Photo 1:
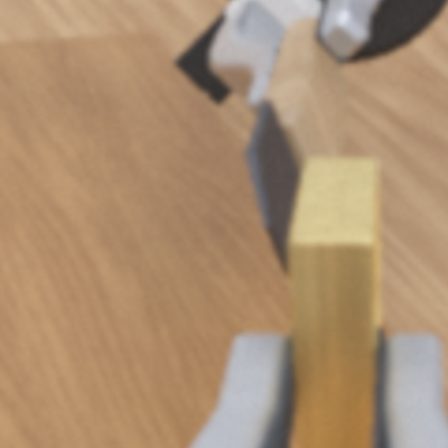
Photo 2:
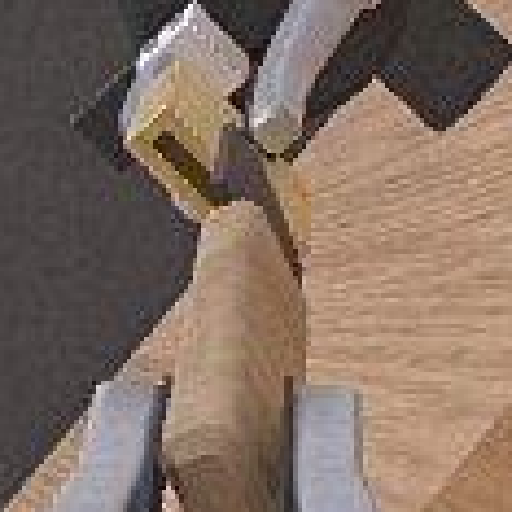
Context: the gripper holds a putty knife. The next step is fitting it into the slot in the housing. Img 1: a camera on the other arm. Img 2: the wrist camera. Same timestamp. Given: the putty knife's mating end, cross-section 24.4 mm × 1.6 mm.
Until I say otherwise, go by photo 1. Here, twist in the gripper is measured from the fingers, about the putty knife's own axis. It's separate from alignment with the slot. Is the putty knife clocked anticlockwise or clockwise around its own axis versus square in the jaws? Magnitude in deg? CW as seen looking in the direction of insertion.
24° anticlockwise
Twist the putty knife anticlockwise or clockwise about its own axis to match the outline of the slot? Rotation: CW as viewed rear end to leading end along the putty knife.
anticlockwise
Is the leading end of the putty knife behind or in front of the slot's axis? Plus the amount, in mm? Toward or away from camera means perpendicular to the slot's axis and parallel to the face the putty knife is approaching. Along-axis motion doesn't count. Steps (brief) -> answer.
Photo 1: leading end at [277, 250], slot at [344, 271]
Photo 2: leading end at [265, 178], slot at [218, 198]
Let g be the gap along the axis, d the offset away from photo 1's camera, and s the offset to the right in photo 1
s ≈ -9.6 mm
In photo 1 it looks 2.0 mm out along the axis: 0.42 g - 0.91 d - 0.06 s = 2.0
In photo 2 it looks -4.0 mm out along the axis: 0.36 g + 0.41 d + 0.84 s = -4.0
Solving: g = 8.6 mm, d = 2.4 mm
=> 2.4 mm behind
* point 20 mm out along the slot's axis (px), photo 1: [350, 214]
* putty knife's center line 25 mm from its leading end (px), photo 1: [291, 185]
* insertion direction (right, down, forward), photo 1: [0.00, 0.46, -0.89]
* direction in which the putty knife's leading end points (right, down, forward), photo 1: [0.00, 0.46, -0.89]
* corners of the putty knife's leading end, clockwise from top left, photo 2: [252, 157], [257, 155], [278, 200], [273, 202]
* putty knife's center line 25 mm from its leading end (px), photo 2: [258, 243]
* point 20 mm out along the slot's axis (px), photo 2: [210, 247]
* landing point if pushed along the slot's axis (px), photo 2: [267, 159]
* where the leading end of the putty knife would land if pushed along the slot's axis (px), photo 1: [271, 275]
